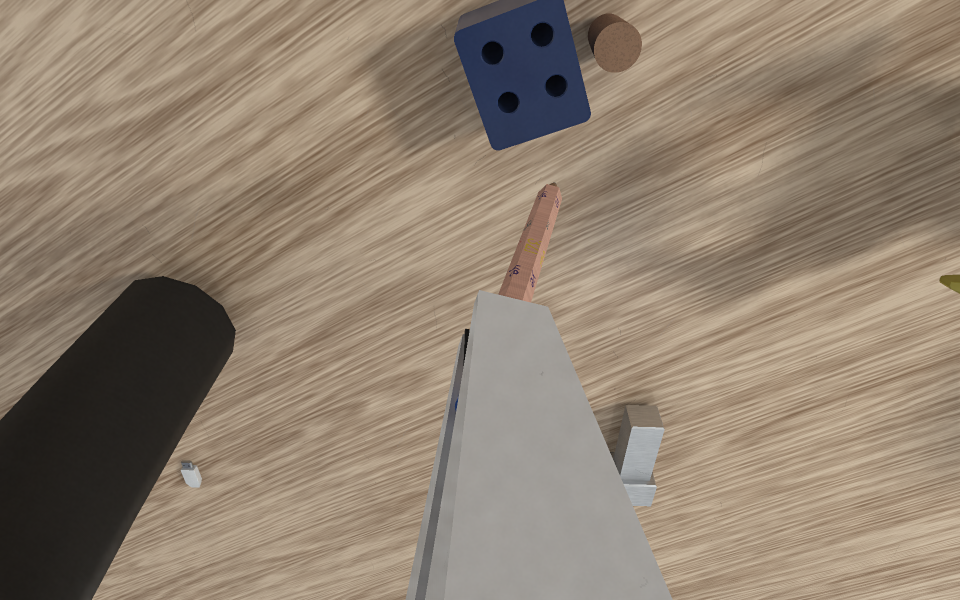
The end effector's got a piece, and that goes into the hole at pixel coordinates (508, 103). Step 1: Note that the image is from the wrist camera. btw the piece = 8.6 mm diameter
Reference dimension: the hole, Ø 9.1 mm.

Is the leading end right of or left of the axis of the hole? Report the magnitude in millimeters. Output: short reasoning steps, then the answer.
Leading end at [554, 183], hole at [508, 103]
Gap along the axis ≈ 58.3 mm
Pushed straight in, it lands at [543, 129]
Its miss has a component of 31.0 px right
Scale that way ≈ 2.29 px/mm
Offset = 31.0 / 2.29 = 13.5 mm
Answer: 13.5 mm right
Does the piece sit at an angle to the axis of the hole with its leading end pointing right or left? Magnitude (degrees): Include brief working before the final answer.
Leading end at [554, 183]
50 mm back along its center line: [532, 247]
If it were straight, that would be at [568, 253]
The difference has a component of 35.7 px left
At about 3.45 px/mm, that's 35.7 / 3.45 = 10.3 mm
Its tail end leans asin(10.3 / 50) = 12° that way, so its leading end points right
Answer: 12° right
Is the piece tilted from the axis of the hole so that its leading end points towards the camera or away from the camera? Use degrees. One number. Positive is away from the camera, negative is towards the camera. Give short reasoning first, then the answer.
Leading end at [554, 183]
50 mm back along its center line: [532, 247]
If it were straight, that would be at [568, 253]
The difference has a component of 8.7 px towards the camera
At about 2.95 px/mm, that's 8.7 / 2.95 = 2.9 mm
Its tail end leans asin(2.9 / 50) = 3° that way, so its leading end points away from the camera
Answer: +3
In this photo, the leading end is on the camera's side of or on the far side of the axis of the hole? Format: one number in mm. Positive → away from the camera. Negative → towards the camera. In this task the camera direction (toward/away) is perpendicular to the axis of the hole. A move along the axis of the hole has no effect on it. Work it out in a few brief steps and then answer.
Leading end at [554, 183], hole at [508, 103]
Gap along the axis ≈ 58.3 mm
Pushed straight in, it lands at [543, 129]
Its miss has a component of 32.6 px away from the camera
Scale that way ≈ 2.26 px/mm
Offset = 32.6 / 2.26 = 14.4 mm
Answer: +14.4
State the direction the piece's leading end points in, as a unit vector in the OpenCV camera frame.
[0.23, -0.54, 0.81]
